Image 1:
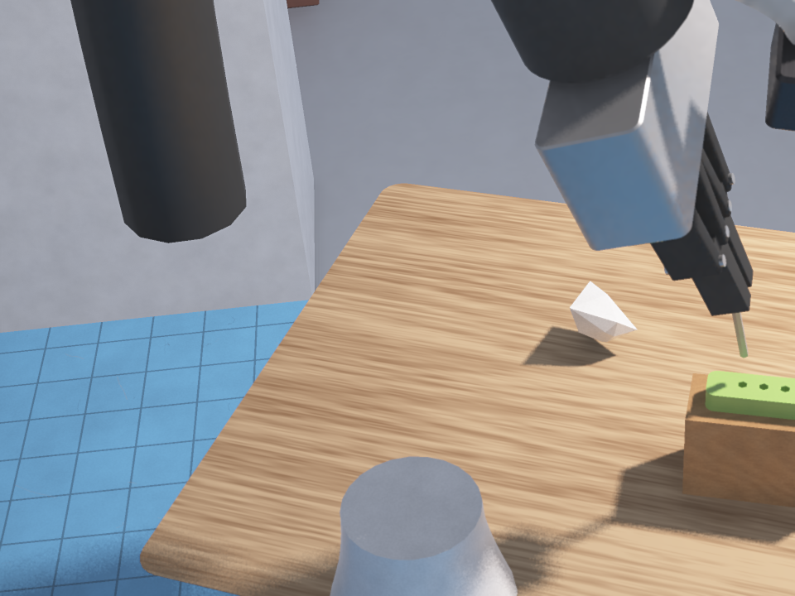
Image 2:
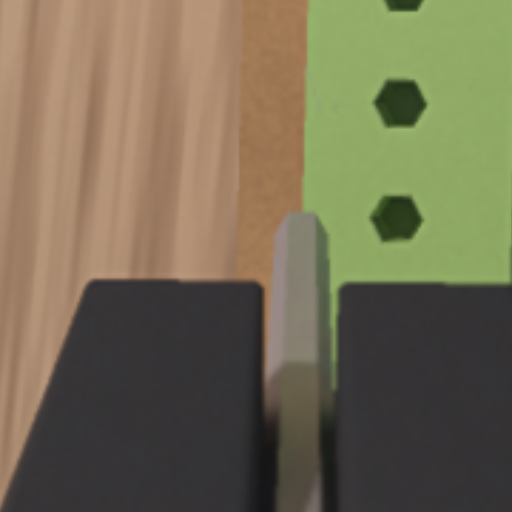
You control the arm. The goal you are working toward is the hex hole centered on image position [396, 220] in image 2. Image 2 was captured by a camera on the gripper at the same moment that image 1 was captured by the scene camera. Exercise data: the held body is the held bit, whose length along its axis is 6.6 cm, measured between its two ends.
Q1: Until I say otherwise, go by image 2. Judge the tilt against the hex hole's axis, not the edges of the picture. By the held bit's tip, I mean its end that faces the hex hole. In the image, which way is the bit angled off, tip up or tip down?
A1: Tip up
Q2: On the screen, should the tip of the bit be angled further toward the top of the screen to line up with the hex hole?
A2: No
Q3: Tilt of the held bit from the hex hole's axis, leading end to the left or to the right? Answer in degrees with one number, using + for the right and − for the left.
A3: -12
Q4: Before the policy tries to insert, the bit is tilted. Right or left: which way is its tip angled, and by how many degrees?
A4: Left, 12 degrees
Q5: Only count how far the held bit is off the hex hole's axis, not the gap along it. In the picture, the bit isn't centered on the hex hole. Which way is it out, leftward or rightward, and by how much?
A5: Leftward, 4.9 mm
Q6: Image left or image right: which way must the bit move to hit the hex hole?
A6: Image right
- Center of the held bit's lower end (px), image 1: [744, 355]
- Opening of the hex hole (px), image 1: [742, 384]
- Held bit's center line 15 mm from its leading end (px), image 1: [740, 332]
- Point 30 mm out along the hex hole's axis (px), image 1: [746, 330]
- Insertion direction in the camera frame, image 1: [0.09, 0.79, 0.60]
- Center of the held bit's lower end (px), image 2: [301, 233]
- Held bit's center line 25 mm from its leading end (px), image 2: [300, 332]
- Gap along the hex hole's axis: 12.4 mm
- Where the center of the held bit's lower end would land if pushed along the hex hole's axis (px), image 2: [334, 220]
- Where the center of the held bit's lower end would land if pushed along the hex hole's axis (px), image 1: [742, 377]
